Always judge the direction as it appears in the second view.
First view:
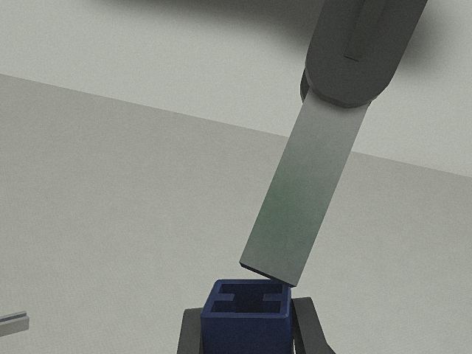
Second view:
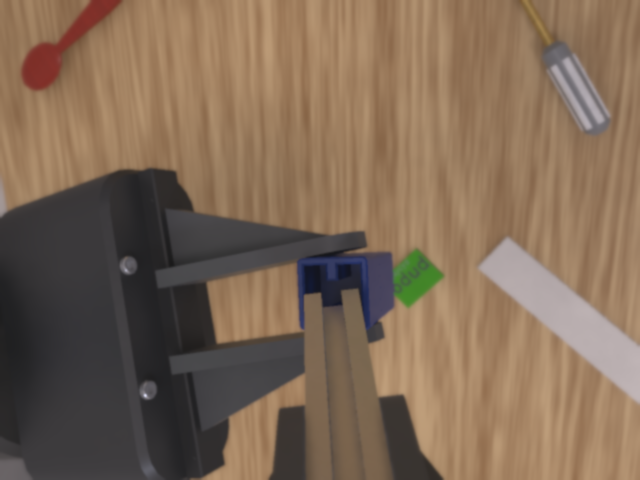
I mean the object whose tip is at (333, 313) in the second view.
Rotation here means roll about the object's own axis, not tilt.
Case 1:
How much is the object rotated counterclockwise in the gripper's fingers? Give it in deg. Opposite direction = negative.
0
